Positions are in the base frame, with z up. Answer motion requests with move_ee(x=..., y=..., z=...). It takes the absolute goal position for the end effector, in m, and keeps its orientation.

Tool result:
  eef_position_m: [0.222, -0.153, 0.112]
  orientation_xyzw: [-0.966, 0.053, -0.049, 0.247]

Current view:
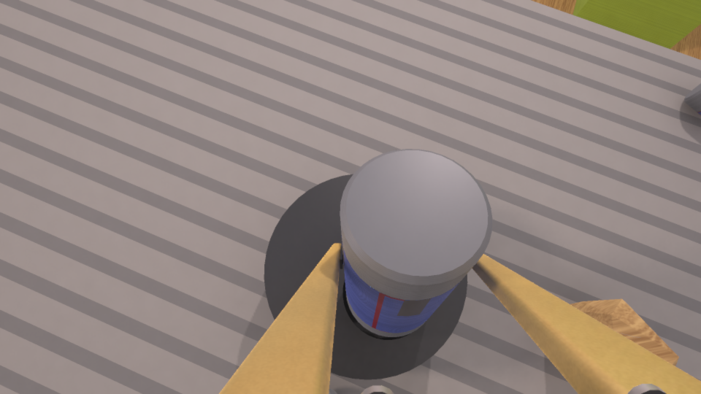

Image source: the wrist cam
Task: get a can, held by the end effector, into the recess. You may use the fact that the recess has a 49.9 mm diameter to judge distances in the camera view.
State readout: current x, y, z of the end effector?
[0.222, -0.153, 0.112]
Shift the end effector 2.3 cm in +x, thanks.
move_ee(x=0.245, y=-0.153, z=0.112)
